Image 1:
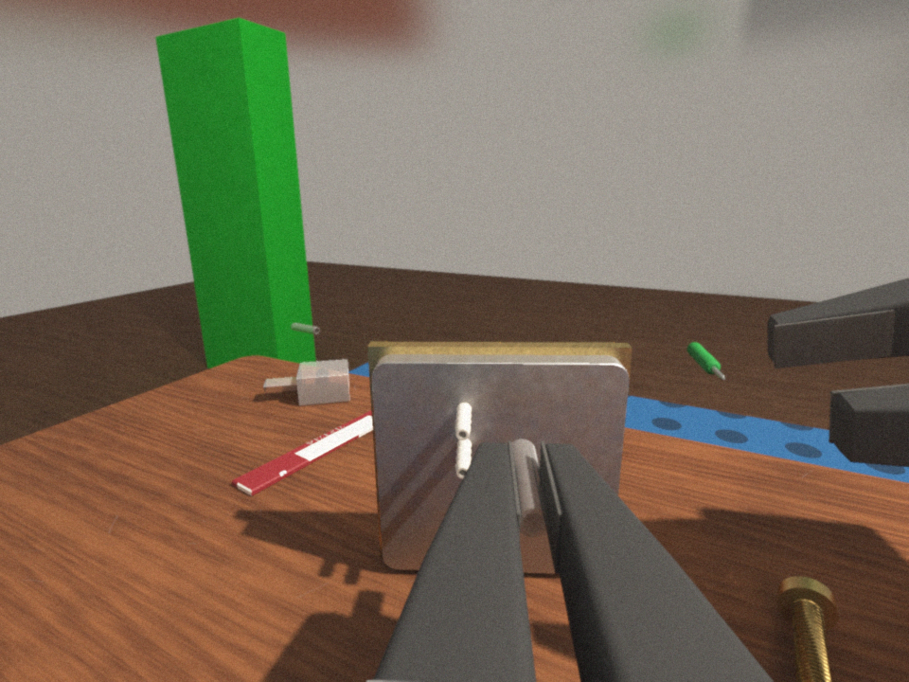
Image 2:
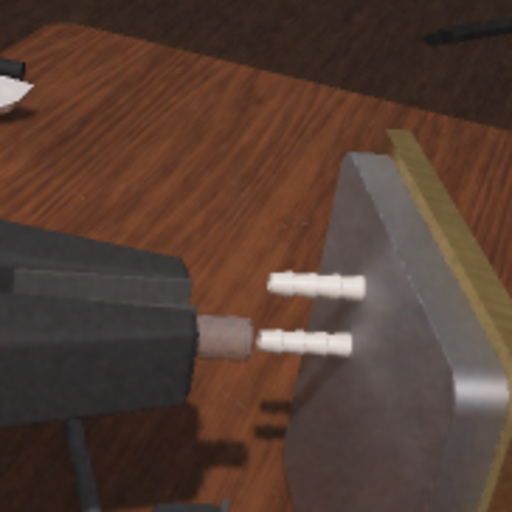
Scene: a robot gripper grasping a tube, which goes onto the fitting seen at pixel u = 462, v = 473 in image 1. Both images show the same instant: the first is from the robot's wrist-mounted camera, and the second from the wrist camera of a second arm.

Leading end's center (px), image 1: [521, 450]
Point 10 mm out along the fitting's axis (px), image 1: [461, 493]
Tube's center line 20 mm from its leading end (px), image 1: [528, 493]
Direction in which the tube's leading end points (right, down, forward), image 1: [0.05, -0.28, 0.96]
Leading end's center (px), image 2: [248, 339]
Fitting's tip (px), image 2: [259, 340]
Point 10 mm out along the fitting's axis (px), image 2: [205, 337]
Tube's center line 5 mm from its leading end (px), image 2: [219, 338]
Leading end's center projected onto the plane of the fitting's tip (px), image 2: [282, 341]
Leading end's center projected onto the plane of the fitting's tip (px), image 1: [520, 440]
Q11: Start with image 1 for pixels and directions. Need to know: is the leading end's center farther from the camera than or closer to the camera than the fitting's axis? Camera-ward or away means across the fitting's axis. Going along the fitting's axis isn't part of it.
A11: Closer
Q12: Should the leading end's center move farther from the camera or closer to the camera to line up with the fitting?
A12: Farther
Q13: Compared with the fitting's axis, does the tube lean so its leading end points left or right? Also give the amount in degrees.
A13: 0°
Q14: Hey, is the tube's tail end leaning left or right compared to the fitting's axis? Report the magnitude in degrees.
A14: 0°
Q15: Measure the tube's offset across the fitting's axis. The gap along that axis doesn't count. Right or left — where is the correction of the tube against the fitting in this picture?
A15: Left
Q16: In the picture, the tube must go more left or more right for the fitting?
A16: More left
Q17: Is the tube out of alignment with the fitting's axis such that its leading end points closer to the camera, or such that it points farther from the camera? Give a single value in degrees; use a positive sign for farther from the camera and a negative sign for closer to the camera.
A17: 0
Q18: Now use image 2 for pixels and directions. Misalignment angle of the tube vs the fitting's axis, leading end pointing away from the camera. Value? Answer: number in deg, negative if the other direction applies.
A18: 0
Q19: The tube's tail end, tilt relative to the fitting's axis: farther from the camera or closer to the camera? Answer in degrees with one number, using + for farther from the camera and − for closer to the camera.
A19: 0
